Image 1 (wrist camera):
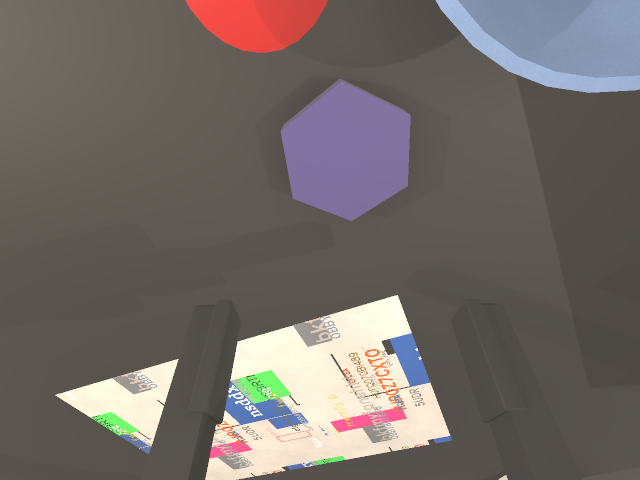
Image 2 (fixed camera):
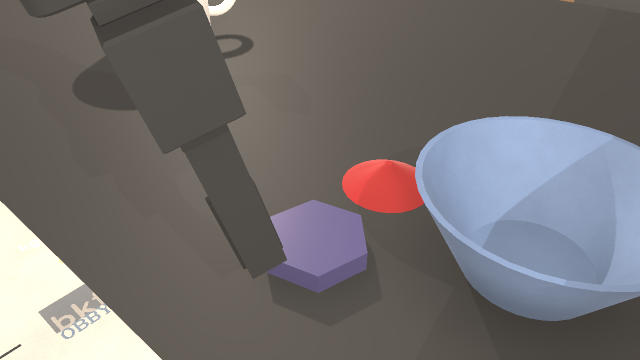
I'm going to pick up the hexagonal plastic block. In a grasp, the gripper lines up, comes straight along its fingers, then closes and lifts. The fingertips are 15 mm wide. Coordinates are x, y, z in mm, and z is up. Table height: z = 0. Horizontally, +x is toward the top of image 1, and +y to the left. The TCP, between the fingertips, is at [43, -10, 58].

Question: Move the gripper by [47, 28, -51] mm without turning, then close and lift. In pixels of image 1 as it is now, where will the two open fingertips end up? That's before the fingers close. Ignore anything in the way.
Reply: [187, 157] and [379, 156]

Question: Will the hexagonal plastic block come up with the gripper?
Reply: No.
